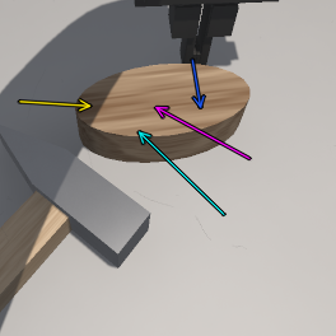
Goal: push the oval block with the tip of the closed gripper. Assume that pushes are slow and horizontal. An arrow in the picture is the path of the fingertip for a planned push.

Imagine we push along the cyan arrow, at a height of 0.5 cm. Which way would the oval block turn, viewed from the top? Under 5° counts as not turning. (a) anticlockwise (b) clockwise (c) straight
b
